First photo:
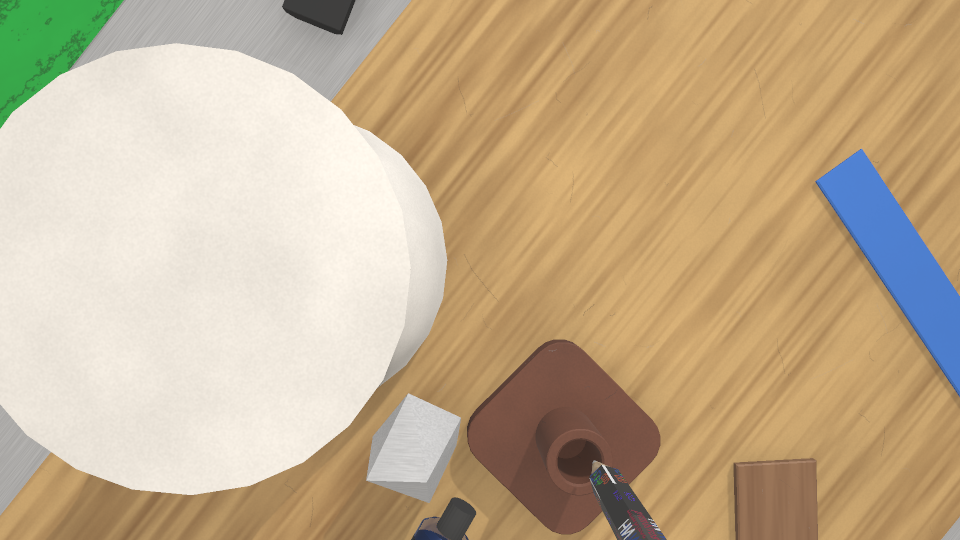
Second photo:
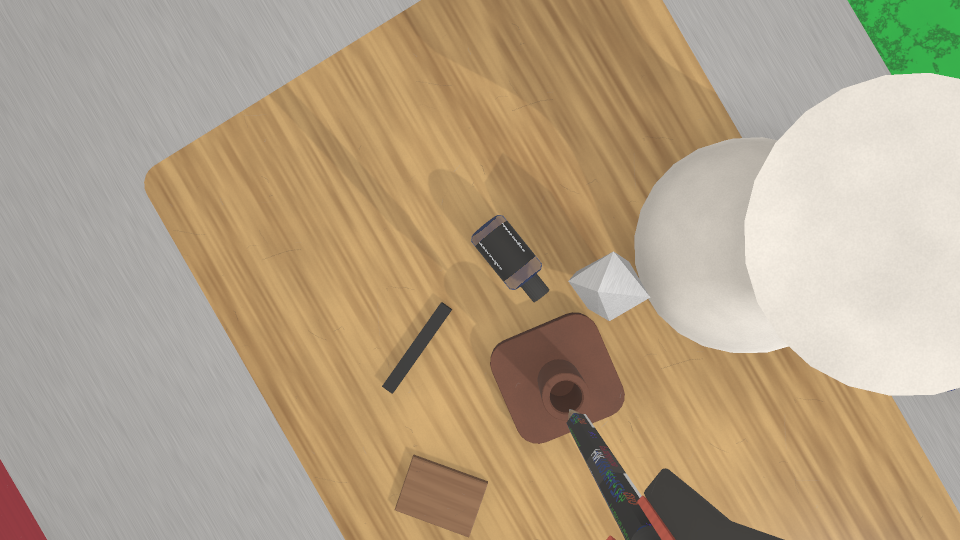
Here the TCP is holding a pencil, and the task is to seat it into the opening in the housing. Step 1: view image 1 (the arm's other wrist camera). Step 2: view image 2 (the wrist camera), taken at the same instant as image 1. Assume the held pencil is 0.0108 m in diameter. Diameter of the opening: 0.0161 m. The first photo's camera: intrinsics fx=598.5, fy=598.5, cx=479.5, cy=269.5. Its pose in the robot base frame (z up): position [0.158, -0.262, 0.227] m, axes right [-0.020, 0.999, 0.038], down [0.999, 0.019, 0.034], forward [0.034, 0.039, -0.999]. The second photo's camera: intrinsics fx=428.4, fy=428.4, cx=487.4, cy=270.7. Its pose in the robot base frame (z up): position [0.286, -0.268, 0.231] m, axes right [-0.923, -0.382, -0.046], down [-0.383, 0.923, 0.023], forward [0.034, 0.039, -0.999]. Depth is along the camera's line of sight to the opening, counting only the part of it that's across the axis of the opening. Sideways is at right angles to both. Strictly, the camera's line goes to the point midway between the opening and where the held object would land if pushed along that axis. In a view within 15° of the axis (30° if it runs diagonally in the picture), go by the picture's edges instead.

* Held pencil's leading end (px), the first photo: (594, 461)
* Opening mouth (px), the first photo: (580, 462)
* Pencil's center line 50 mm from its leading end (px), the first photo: (630, 523)
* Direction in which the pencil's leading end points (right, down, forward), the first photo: [0.00, 0.00, 1.00]
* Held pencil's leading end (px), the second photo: (570, 410)
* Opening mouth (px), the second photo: (566, 397)
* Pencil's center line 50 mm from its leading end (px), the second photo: (596, 454)
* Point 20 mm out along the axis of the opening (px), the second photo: (572, 411)
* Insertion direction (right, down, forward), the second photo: [0.05, -0.02, 1.00]
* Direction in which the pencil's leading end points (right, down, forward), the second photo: [0.00, 0.00, 1.00]
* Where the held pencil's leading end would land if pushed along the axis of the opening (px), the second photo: (568, 405)
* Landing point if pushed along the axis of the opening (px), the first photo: (590, 455)
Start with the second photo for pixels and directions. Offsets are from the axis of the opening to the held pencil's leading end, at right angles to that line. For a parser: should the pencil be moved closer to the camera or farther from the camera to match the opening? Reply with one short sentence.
It should be moved closer to the camera.
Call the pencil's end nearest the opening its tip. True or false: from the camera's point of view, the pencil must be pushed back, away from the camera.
False
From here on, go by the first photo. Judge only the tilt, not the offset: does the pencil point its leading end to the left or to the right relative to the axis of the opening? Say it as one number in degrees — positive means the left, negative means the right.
-1
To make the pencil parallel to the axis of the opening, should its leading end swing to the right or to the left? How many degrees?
Left, 1°
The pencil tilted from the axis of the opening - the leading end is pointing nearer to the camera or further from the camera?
Further
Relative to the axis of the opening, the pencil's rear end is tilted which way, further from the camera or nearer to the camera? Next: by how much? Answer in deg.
Nearer, 3°
